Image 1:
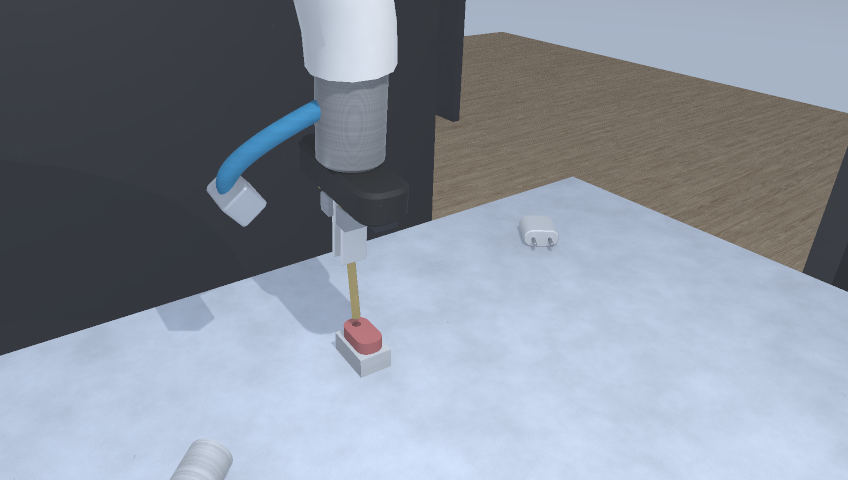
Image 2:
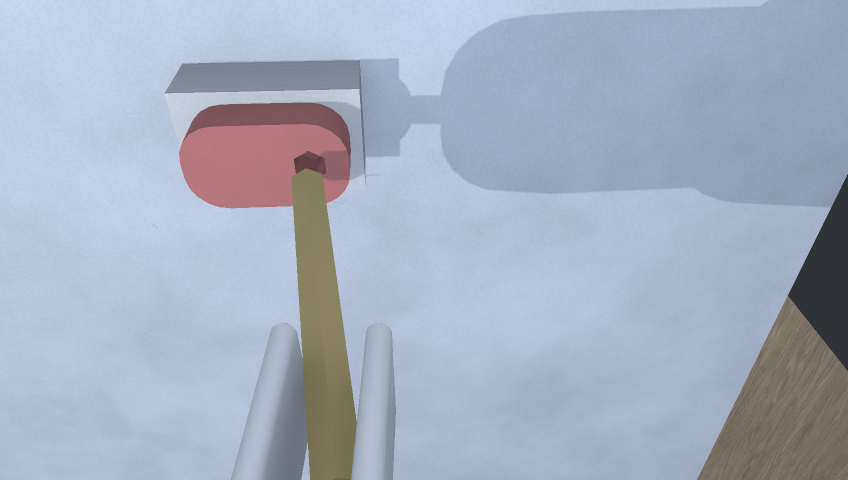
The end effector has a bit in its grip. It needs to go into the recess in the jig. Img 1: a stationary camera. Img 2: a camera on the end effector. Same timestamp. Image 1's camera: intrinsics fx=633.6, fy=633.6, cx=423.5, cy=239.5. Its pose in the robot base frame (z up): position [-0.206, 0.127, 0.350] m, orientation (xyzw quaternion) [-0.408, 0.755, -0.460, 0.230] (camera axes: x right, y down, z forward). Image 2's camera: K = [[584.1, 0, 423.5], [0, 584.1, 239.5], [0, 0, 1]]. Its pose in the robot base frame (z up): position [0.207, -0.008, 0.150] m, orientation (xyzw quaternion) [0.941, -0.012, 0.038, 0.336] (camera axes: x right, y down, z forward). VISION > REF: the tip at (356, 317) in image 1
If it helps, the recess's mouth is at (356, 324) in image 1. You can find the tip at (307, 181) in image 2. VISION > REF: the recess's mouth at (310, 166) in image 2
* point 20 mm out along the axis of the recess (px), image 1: (355, 304)
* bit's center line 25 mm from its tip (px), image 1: (353, 291)
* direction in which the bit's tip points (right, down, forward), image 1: [0.04, 0.93, 0.38]
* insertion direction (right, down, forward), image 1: [-0.03, 0.88, 0.47]
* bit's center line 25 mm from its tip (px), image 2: (314, 250)
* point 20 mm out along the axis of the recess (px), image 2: (303, 216)
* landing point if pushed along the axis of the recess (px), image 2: (310, 166)
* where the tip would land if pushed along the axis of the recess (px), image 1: (356, 324)
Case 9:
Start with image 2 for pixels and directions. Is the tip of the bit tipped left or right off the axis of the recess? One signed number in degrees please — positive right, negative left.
-7
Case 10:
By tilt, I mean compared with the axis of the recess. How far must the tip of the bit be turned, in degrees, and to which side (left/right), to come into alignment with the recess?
7 degrees, right
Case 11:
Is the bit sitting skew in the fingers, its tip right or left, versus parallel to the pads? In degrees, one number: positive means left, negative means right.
12
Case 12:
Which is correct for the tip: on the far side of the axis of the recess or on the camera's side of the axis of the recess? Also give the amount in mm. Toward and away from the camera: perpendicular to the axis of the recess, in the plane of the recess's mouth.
0.1 mm to the far side
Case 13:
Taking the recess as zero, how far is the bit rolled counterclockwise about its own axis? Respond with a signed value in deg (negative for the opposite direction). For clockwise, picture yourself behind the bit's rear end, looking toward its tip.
1
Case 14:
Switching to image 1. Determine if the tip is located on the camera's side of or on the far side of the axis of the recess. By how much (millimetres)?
0.0 mm
